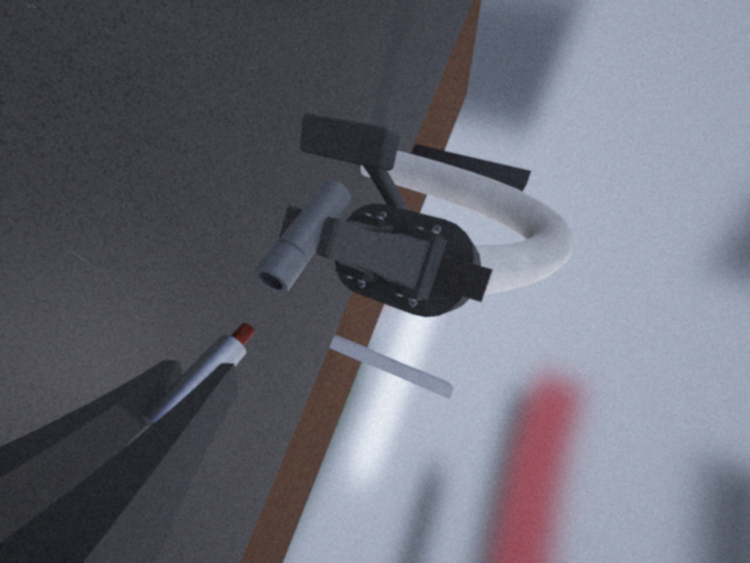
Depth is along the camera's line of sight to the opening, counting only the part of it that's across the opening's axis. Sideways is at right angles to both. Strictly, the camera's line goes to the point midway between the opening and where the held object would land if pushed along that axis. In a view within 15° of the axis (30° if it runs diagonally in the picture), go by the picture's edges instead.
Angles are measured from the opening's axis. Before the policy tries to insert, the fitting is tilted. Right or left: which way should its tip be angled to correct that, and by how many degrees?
Left, 6.2 degrees
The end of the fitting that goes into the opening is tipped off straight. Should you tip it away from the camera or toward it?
toward
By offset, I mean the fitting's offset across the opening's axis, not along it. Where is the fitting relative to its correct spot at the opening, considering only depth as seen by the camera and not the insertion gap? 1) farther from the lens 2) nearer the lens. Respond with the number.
1
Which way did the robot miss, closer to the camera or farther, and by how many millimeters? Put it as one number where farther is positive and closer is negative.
+46.3 mm
